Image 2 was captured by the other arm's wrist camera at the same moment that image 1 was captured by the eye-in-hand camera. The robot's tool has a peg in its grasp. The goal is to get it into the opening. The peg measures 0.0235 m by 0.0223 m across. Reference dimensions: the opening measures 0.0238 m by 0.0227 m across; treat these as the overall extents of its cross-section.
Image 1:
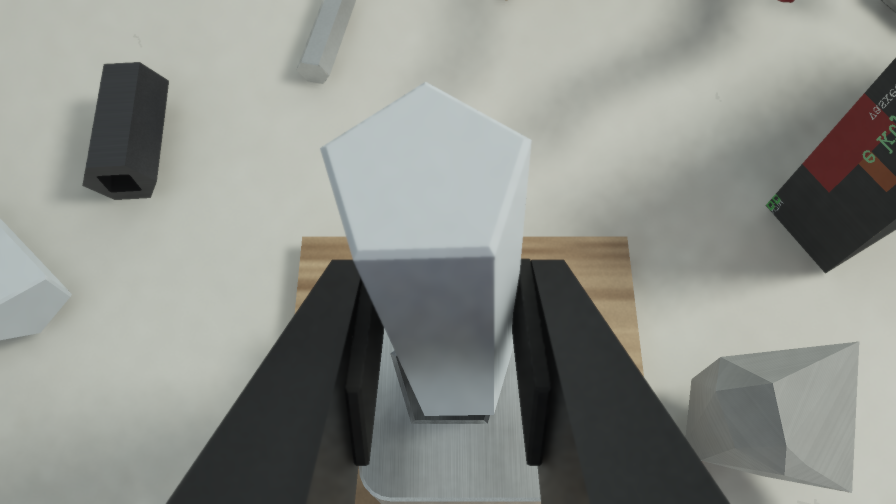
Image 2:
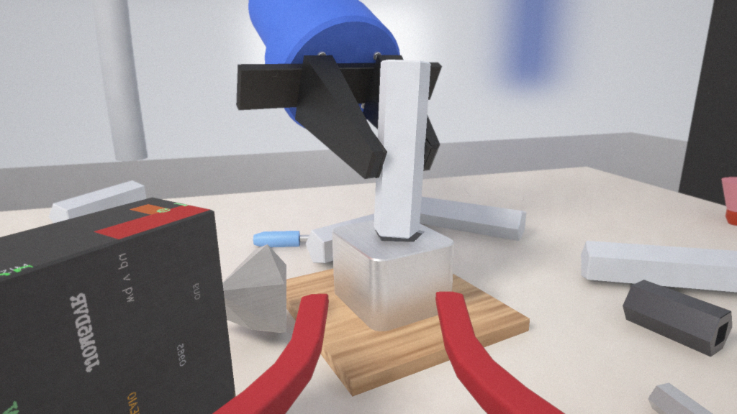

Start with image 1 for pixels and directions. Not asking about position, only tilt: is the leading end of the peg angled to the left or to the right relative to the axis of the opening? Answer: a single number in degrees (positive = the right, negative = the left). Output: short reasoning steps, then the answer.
Leading end at [458, 369]
50 mm back along its center line: [443, 284]
If it were straight, that would be at [463, 283]
The difference has a component of 19.7 px to the left
At about 6.63 px/mm, that's 19.7 / 6.63 = 3.0 mm
Its rear end leans asin(3.0 / 50) = 3° that way, so its leading end points to the right
Answer: 3

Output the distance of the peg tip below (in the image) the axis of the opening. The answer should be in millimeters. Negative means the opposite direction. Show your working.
Leading end at [458, 369], opening at [449, 372]
Gap along the axis ≈ 1.4 mm
Pushed straight in, it lands at [458, 371]
Its miss has a component of 1.0 px toward the top of the picture
Scale that way ≈ 4.49 px/mm
Offset = 1.0 / 4.49 = 0.2 mm
Answer: -0.2
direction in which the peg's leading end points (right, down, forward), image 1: [0.06, 0.41, 0.91]
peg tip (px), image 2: [395, 231]
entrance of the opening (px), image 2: [399, 233]
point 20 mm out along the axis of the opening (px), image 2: [399, 196]
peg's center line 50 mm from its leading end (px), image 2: [401, 133]
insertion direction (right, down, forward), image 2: [0.01, 0.96, 0.29]
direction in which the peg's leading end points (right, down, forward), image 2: [-0.04, 0.96, 0.26]
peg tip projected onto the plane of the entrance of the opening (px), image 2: [395, 234]
